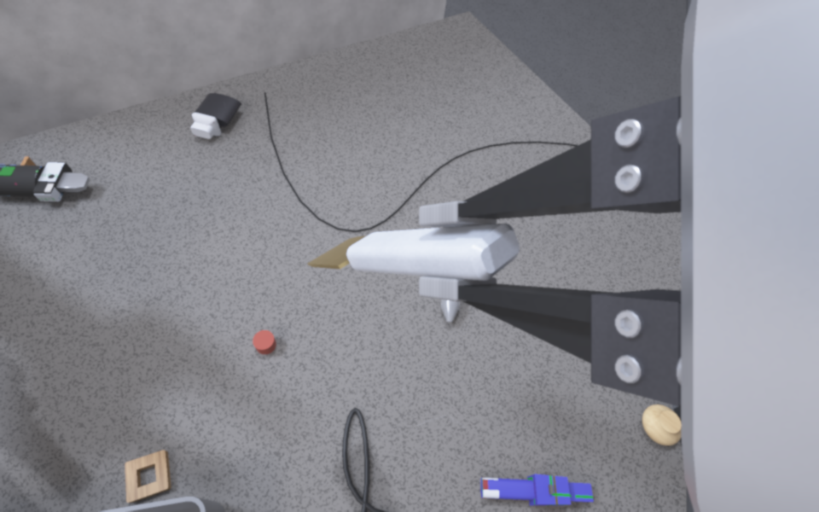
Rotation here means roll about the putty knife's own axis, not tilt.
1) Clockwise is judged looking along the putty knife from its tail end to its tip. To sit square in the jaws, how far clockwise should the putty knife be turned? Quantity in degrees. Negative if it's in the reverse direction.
29
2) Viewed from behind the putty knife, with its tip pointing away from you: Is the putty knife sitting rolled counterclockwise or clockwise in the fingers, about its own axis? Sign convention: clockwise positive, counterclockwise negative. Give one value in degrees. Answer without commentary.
-29
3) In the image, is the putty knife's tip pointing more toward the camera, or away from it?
Away
